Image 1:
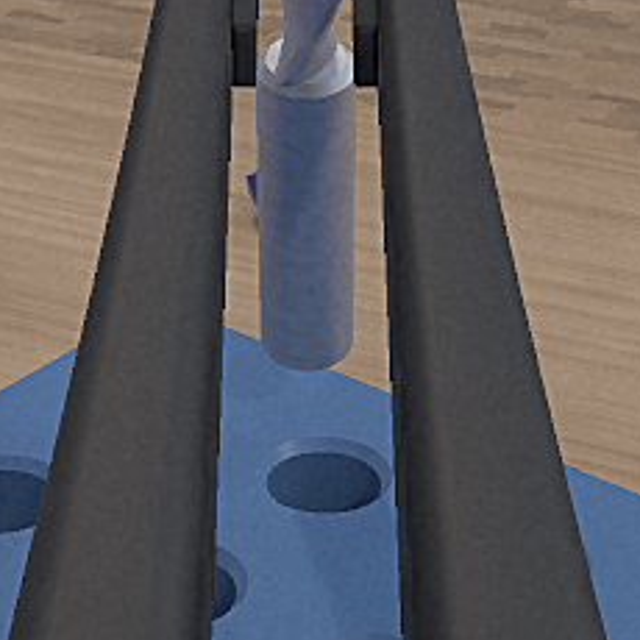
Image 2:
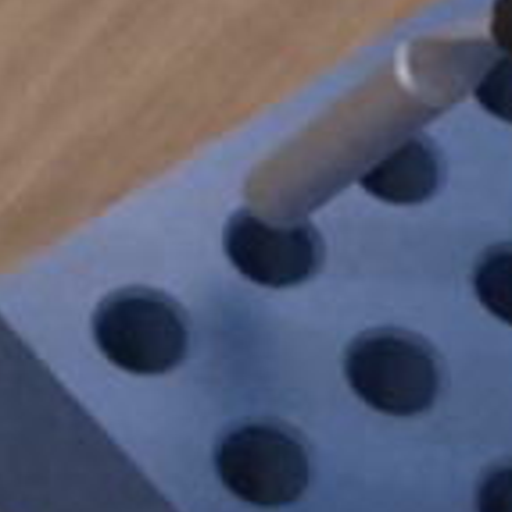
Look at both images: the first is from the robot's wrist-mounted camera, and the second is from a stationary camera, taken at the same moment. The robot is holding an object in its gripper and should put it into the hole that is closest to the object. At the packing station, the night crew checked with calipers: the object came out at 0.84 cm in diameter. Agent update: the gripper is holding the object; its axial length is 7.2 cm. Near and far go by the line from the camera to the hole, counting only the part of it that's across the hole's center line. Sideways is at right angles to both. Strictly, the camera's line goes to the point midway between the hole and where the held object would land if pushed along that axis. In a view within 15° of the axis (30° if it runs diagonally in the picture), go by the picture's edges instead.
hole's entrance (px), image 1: [323, 473]
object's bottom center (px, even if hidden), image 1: [306, 342]
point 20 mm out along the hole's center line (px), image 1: [325, 268]
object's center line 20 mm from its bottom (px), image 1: [306, 172]
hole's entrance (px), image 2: [273, 245]
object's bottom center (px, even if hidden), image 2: [270, 199]
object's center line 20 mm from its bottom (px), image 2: [368, 121]
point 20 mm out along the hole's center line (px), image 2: [319, 153]
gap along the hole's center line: 11.2 mm
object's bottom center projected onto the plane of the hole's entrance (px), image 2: [245, 249]
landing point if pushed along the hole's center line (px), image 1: [306, 455]
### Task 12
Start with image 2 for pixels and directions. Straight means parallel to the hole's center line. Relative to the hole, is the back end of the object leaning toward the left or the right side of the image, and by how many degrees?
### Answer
Toward the right side, 16 degrees
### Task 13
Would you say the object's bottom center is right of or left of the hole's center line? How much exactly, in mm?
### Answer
2.6 mm left
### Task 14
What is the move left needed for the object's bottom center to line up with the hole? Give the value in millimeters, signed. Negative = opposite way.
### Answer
-2.6
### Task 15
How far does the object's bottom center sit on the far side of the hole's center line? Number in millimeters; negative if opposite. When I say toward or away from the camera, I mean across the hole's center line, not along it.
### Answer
-2.2
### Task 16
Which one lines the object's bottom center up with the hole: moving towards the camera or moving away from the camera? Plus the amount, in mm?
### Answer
2.2 mm away
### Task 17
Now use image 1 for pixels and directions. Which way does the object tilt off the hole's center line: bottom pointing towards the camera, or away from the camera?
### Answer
away
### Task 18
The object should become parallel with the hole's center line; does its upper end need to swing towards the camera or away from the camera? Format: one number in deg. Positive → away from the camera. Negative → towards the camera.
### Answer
17
